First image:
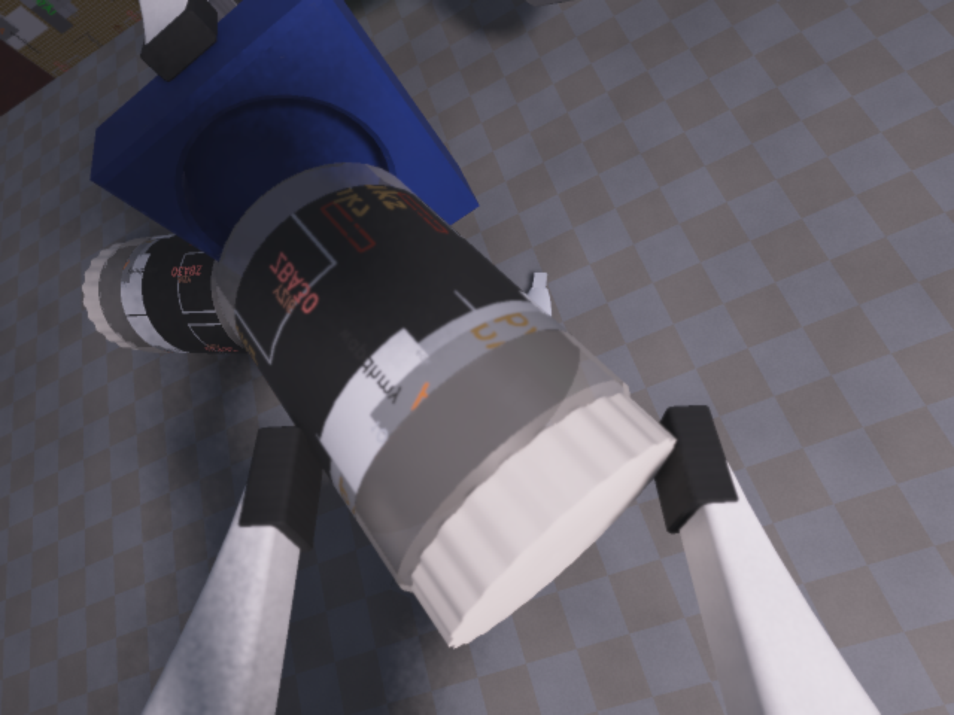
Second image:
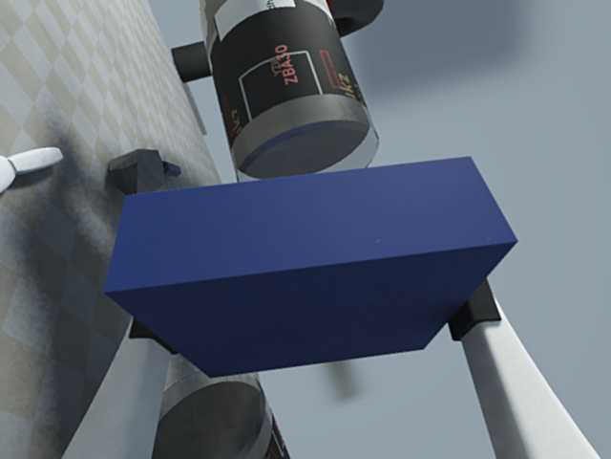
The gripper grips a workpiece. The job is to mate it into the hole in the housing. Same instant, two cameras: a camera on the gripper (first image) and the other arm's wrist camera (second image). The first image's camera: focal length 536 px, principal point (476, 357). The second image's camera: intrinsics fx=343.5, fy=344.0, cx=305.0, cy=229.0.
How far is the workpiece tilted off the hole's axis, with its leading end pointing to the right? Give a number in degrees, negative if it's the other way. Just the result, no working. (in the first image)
-19
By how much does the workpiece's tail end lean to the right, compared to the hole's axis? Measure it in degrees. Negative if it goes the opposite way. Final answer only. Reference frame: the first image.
19
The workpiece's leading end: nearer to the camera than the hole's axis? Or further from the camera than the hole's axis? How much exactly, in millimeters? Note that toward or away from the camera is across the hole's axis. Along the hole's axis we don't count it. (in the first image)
nearer, 5.1 mm
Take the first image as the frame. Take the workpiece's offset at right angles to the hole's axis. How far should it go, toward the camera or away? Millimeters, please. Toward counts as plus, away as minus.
-5.1 mm
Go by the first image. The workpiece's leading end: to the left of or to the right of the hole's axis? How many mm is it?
right, 4.8 mm
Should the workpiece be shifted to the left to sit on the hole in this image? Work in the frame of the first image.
Yes
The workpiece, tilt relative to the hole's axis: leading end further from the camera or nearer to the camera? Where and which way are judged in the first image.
further
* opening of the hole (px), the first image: (295, 198)
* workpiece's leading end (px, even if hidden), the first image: (327, 262)
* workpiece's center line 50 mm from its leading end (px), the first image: (427, 379)
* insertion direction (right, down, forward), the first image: [-0.32, -0.77, 0.55]
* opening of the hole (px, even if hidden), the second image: (318, 256)
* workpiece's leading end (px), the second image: (310, 171)
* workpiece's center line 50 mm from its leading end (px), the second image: (281, 77)
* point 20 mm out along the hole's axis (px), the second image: (311, 214)
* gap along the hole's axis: 37.7 mm
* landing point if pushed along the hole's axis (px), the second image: (323, 246)
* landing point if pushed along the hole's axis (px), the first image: (307, 183)
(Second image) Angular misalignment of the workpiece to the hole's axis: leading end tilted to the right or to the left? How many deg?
right, 7 degrees
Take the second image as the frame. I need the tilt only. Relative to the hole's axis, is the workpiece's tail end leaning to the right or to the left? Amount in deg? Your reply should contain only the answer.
left, 7 degrees
